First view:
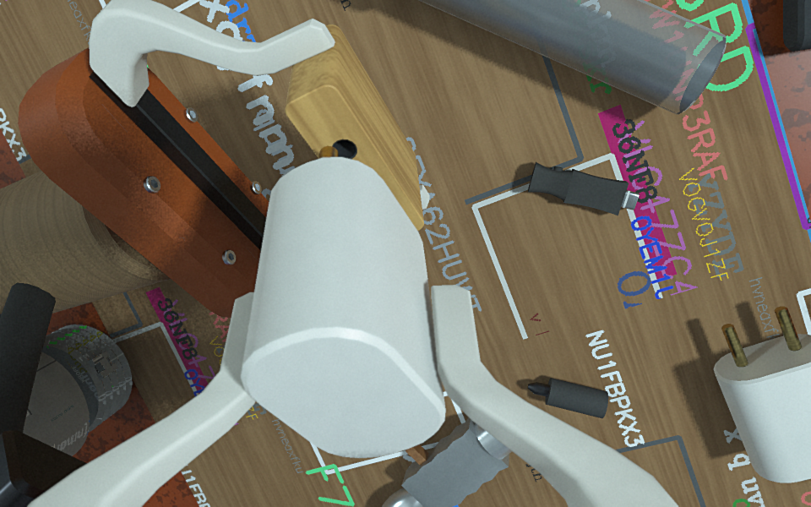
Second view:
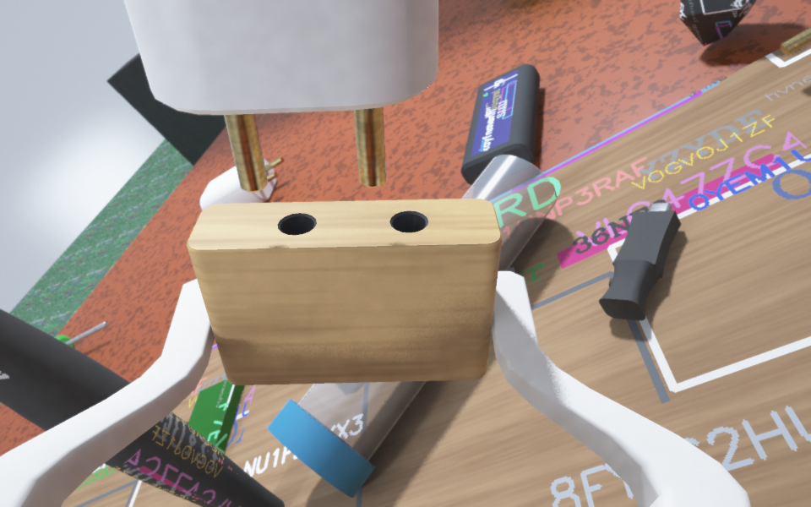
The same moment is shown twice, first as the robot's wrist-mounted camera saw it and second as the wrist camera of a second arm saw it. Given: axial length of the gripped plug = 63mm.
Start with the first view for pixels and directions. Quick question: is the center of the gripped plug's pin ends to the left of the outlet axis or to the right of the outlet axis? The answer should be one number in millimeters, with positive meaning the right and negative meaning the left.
-3.4
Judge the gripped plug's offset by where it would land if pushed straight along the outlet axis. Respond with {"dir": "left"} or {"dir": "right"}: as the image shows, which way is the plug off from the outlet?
{"dir": "left"}
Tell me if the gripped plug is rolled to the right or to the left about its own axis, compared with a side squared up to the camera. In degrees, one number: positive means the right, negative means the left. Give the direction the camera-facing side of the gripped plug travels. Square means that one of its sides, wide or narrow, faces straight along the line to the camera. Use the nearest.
-31
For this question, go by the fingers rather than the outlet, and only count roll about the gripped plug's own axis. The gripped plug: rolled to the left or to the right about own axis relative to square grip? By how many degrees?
left, 26 degrees
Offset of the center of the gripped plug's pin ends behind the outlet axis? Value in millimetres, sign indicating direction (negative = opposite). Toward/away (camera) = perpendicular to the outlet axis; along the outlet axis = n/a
-4.7
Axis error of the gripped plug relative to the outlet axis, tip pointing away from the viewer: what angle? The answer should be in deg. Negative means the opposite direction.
1
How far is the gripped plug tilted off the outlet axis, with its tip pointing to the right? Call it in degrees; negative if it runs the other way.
0
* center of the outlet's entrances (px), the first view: (363, 176)
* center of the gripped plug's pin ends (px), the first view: (349, 181)
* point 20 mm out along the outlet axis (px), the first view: (363, 228)
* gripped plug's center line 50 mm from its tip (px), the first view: (349, 344)
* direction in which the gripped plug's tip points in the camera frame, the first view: [-0.07, -0.69, 0.72]
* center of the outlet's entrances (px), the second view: (353, 222)
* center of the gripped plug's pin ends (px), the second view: (314, 184)
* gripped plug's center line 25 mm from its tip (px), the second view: (291, 22)
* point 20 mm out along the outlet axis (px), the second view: (344, 111)
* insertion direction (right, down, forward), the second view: [0.01, 0.79, 0.61]
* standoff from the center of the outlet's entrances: 7.9 mm
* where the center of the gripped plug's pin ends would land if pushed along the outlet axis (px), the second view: (319, 225)
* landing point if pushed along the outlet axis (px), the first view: (349, 162)
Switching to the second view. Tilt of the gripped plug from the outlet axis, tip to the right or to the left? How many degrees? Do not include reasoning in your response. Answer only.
right, 1 degree
